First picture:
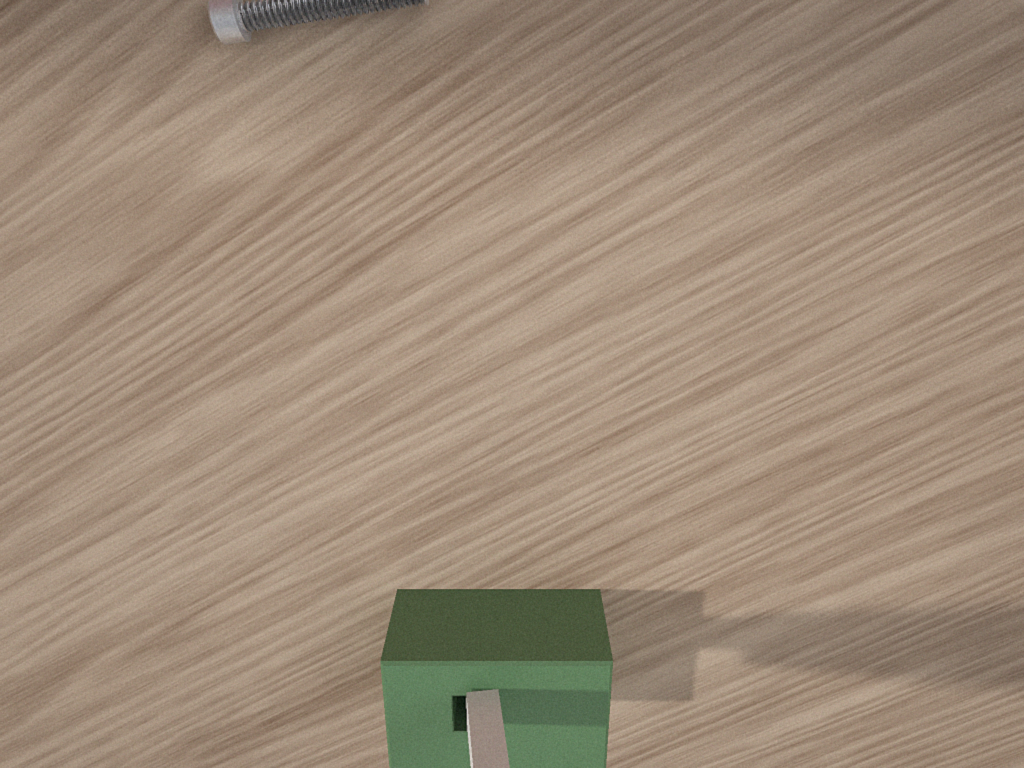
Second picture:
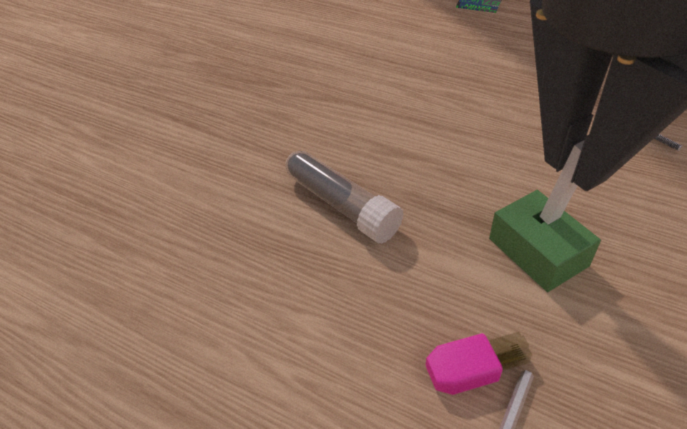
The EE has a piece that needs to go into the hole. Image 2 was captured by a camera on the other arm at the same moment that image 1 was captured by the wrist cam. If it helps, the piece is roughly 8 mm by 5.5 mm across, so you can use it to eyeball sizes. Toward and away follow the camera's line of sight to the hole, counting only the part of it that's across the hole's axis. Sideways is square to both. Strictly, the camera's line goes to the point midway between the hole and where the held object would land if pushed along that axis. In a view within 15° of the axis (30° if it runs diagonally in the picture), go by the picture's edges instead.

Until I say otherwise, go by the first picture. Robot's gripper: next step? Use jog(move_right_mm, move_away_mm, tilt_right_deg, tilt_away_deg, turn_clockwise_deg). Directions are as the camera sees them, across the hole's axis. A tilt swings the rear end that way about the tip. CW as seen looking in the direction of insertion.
jog(-2.2, 2.1, -7, 0, 0)
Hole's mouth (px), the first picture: (469, 714)
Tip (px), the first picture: (482, 708)
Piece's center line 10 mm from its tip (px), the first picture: (488, 756)
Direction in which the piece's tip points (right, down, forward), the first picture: [-0.13, -0.37, 0.92]
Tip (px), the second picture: (550, 216)
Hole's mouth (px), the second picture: (543, 216)
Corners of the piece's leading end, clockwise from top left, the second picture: (539, 216), (552, 209), (560, 217), (548, 224)
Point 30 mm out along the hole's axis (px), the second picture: (557, 169)
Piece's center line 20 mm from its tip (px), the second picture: (563, 190)
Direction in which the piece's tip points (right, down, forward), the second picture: [-0.02, 0.60, 0.80]
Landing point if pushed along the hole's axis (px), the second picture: (549, 217)
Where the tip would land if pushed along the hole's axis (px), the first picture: (482, 705)
